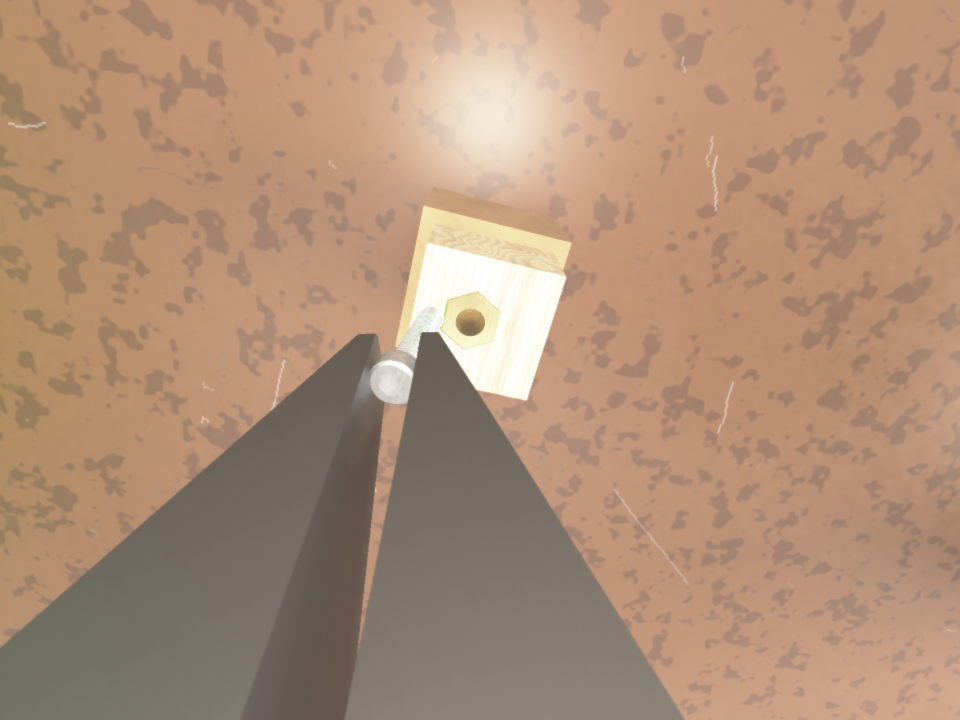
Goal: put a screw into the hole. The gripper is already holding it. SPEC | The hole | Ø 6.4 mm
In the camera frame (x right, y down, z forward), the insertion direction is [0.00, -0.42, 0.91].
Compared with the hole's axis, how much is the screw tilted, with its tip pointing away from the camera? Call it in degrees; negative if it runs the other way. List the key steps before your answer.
Tip at (431, 317)
20 mm back along its center line: (403, 365)
If it were straight, that would be at (422, 361)
The difference has a component of 6.7 px farther from the camera
At about 5.59 px/mm, that's 6.7 / 5.59 = 1.2 mm
Its back end leans asin(1.2 / 20) = 3° that way, so its tip points closer to the camera
=> -3
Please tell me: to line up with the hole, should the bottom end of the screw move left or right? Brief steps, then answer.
Tip at (431, 317), hole at (470, 322)
Gap along the axis ≈ 11.2 mm
Pushed straight in, it lands at (435, 299)
Its miss has a component of 37.2 px left
Scale that way ≈ 4.7 px/mm
Offset = 37.2 / 4.7 = 7.9 mm
=> Right
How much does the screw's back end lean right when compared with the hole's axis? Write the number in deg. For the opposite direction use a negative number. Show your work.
Tip at (431, 317)
20 mm back along its center line: (403, 365)
If it were straight, that would be at (422, 361)
The difference has a component of 18.4 px left
At about 6.24 px/mm, that's 18.4 / 6.24 = 2.9 mm
Its back end leans asin(2.9 / 20) = 8° that way, so its tip points right
=> -8
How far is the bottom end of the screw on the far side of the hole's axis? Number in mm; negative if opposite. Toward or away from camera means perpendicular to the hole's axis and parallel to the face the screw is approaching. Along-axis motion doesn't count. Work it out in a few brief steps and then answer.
Tip at (431, 317), hole at (470, 322)
Gap along the axis ≈ 11.2 mm
Pushed straight in, it lands at (435, 299)
Its miss has a component of 19.1 px closer to the camera
Scale that way ≈ 4.42 px/mm
Offset = 19.1 / 4.42 = 4.3 mm
=> -4.3
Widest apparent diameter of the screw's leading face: 25 px
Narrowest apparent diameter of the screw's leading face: 22 px
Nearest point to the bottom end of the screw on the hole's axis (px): (469, 343)
